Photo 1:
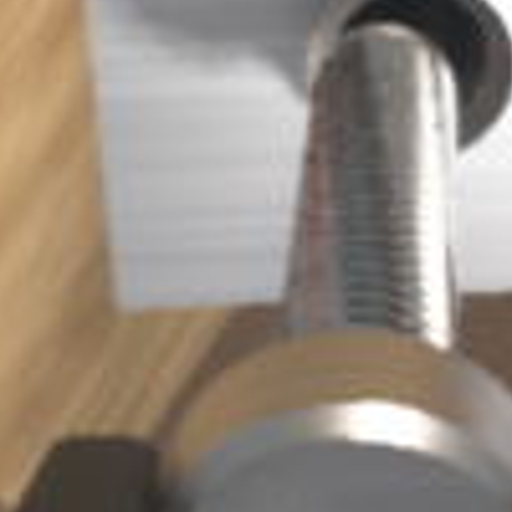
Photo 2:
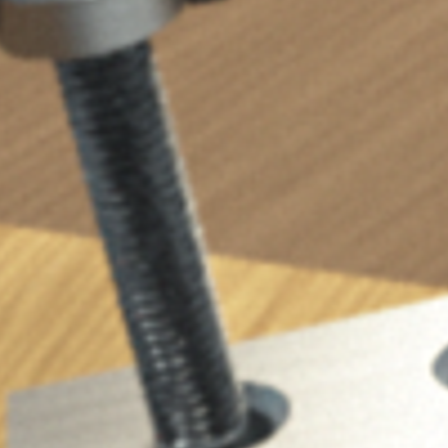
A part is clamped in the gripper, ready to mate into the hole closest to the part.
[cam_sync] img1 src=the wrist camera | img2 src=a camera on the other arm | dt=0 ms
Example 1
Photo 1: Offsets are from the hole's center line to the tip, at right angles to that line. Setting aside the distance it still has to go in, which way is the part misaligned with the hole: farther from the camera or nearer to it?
Farther
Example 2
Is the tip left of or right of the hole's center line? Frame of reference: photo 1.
Left
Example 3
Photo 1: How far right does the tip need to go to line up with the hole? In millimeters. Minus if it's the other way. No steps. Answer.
2
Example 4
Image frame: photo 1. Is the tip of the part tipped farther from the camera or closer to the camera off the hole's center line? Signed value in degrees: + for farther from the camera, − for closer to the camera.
0.2
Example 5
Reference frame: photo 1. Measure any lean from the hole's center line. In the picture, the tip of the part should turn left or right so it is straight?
left
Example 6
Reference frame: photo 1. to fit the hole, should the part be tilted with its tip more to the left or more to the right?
left
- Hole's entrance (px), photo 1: (412, 67)
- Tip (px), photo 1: (383, 87)
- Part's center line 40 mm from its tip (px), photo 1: (365, 407)
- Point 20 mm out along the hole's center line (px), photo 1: (422, 201)
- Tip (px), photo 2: (202, 428)
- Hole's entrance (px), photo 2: (222, 420)
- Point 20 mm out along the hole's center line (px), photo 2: (187, 255)
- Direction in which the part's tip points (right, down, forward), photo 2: [0.14, 0.90, 0.40]
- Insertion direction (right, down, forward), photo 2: [0.10, 0.91, 0.40]
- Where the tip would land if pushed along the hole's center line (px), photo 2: (202, 431)
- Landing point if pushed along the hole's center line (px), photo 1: (382, 85)
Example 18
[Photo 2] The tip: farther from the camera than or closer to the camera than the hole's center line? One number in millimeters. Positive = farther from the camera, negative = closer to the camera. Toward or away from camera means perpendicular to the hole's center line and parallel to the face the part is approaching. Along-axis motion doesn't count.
-1
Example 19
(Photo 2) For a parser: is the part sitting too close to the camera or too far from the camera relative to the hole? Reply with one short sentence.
It is too close to the camera.
